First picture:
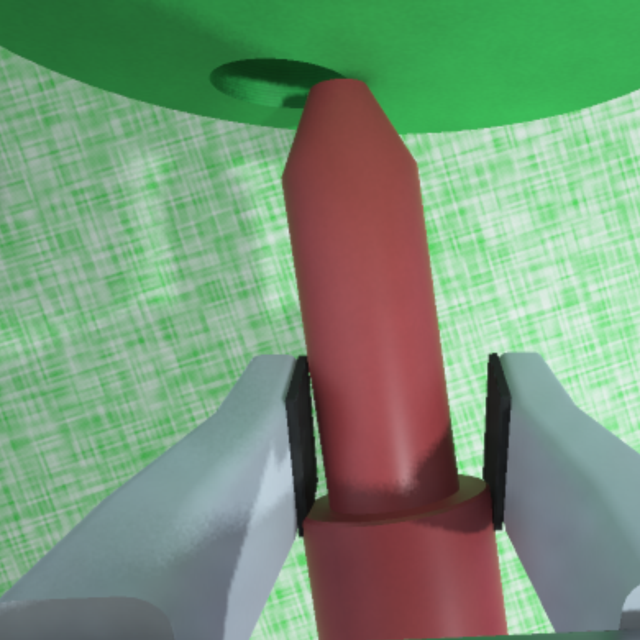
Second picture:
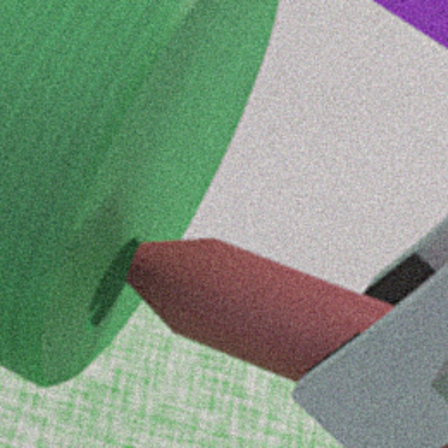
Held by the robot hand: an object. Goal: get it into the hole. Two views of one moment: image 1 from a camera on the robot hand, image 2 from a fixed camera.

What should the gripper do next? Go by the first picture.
Swing the object's rear end 7° left, pivoting on its tip. Move the object 8.1 mm left and 1.7 mm away from the camera. Then guide it straight in.
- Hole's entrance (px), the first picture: (282, 85)
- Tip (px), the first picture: (338, 89)
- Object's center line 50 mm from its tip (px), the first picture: (384, 420)
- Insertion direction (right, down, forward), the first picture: [-0.01, -1.00, -0.08]
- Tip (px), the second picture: (134, 262)
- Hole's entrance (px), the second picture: (112, 284)
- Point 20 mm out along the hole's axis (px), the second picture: (204, 330)
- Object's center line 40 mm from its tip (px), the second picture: (330, 339)
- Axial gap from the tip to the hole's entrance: 0.7 mm
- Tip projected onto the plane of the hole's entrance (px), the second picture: (131, 260)
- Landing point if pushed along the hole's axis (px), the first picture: (338, 84)

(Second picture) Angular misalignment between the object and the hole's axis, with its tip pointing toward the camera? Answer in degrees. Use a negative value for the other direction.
5

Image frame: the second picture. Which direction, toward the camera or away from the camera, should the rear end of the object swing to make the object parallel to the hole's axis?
Toward
